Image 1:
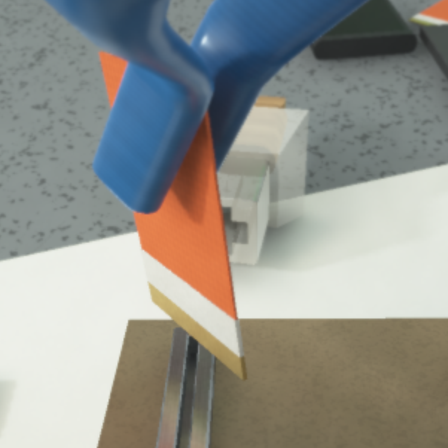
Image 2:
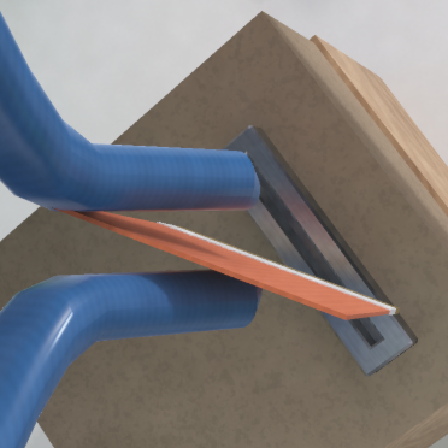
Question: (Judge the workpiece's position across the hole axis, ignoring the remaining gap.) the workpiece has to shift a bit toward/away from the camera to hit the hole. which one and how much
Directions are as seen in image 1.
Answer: toward, 1.6 mm

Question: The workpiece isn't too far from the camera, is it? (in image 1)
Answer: Yes, it is.

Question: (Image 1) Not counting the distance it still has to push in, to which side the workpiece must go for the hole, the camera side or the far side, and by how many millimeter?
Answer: To the camera side, 1.6 mm.

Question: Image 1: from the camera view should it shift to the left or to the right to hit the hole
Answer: to the left

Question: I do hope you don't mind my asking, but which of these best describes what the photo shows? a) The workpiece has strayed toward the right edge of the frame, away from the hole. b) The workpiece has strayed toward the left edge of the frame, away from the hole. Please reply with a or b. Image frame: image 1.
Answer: a

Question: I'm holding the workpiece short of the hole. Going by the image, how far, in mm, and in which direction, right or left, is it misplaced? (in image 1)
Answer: 1.5 mm, right

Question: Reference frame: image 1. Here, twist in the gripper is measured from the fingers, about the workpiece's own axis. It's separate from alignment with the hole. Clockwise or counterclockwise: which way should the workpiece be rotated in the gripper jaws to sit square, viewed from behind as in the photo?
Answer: Counterclockwise

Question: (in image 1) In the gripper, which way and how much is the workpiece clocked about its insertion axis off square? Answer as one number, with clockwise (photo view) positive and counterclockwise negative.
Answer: 21°

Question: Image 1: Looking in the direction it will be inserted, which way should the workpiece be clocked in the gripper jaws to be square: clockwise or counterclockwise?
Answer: Counterclockwise

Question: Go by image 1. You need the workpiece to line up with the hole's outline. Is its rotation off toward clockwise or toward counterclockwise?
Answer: It's off toward counterclockwise.

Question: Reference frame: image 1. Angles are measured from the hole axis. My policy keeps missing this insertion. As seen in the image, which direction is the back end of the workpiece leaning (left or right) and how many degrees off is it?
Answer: Left, 6 degrees

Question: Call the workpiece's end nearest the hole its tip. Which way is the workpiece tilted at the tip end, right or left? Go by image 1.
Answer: Right

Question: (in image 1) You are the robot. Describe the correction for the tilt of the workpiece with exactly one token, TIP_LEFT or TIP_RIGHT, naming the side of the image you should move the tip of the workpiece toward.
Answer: TIP_LEFT
